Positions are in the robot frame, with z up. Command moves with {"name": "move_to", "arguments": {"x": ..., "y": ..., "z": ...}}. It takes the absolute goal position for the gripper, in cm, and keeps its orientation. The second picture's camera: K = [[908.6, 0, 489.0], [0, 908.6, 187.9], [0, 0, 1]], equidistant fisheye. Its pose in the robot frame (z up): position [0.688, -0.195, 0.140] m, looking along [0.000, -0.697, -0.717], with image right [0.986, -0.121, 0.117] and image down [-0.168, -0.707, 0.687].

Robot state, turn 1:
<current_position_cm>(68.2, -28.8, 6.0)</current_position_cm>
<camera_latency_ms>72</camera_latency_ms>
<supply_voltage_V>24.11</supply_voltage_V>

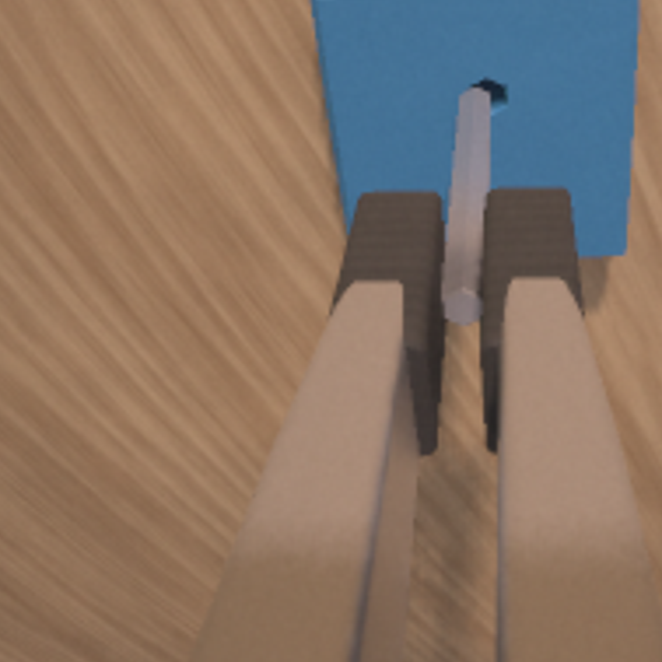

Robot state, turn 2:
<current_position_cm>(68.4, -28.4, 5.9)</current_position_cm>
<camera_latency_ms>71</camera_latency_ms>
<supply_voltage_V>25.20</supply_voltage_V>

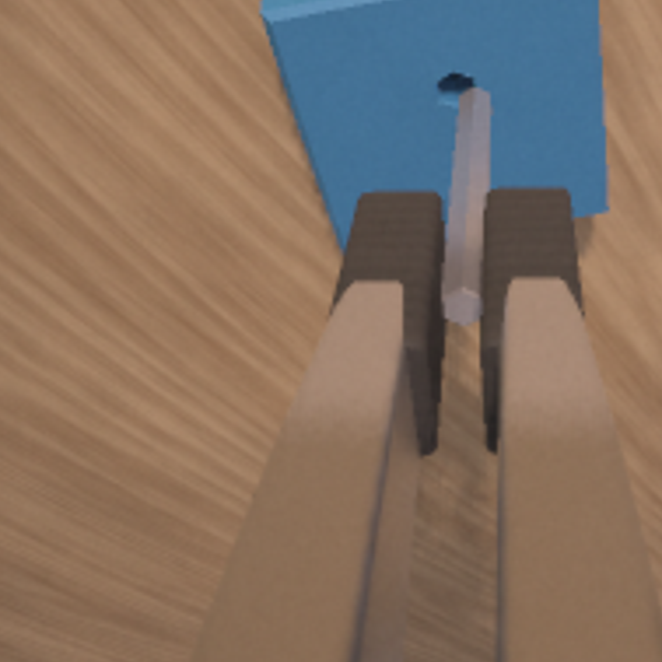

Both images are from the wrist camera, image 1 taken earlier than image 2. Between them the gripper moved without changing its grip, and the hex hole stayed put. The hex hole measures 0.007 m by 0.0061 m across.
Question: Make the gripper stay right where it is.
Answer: {"name": "move_to", "arguments": {"x": 68.4, "y": -28.4, "z": 5.9}}
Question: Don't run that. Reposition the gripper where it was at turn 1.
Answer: {"name": "move_to", "arguments": {"x": 68.2, "y": -28.8, "z": 6.0}}
